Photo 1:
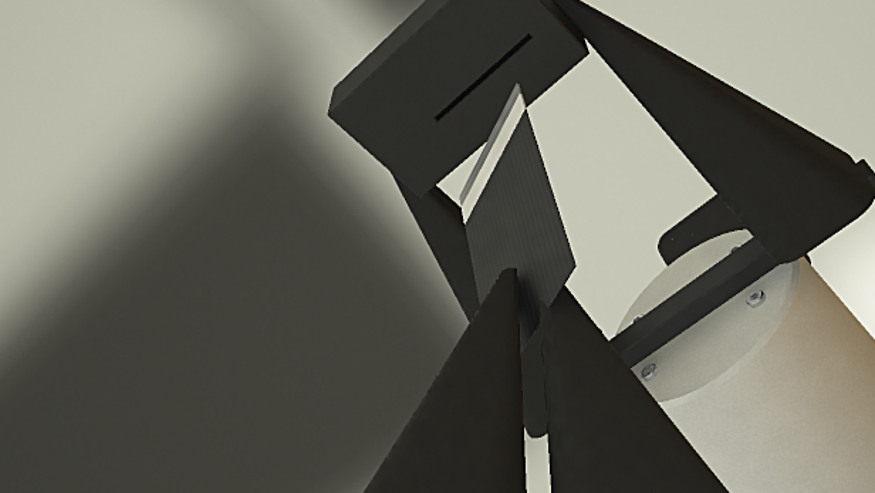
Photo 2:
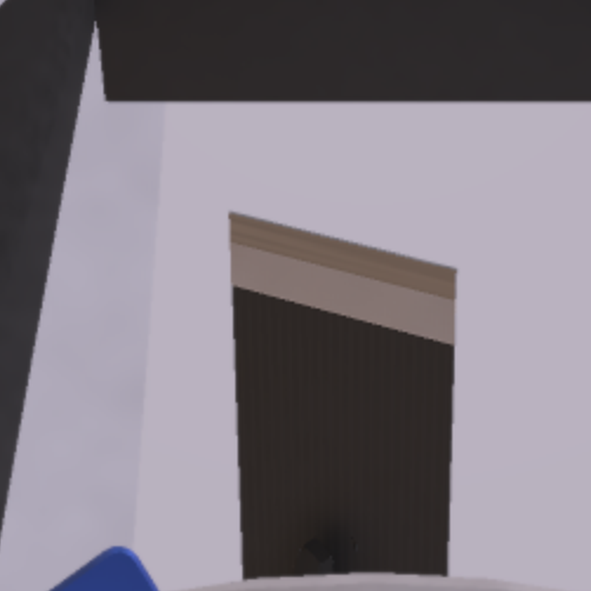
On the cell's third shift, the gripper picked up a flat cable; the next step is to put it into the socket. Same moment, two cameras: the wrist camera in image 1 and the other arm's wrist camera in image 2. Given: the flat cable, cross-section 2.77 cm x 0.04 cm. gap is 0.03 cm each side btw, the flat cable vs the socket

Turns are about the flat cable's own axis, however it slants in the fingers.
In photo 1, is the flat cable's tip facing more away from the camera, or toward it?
Away
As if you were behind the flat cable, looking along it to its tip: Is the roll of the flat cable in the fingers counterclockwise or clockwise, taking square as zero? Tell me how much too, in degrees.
Clockwise, 28.6 degrees
